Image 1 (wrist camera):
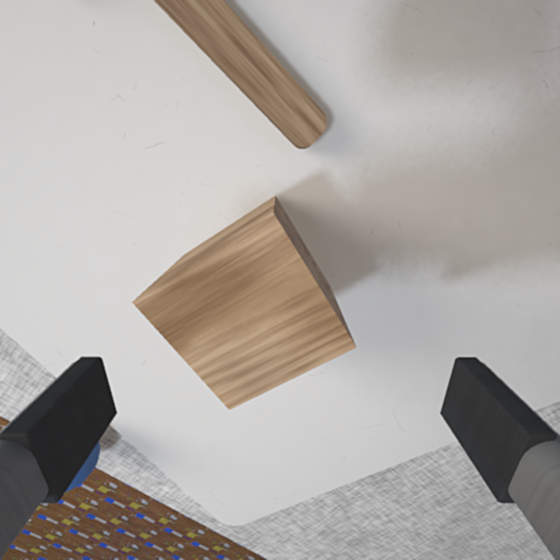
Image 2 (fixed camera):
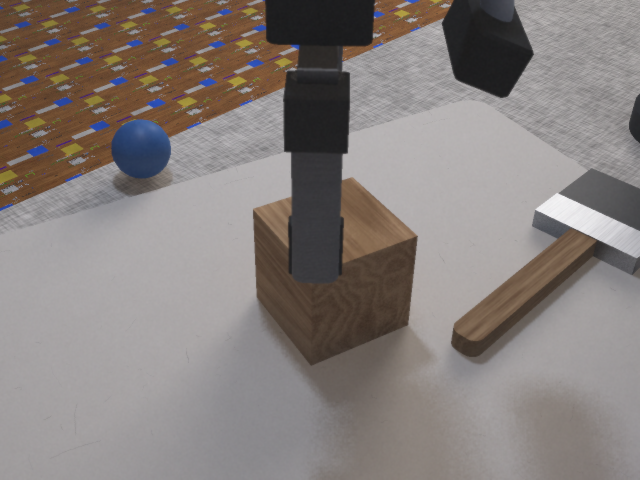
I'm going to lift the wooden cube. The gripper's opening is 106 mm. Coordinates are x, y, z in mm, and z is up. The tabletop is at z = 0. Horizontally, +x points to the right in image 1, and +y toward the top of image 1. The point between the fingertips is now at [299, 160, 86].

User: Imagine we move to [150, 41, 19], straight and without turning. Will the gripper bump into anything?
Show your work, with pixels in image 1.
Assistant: Path of the gripper's tip: [279, 386] to [63, 453]
Height above the table: 86 mm to 19 mm
Nothing is in the way.
Answer: No.
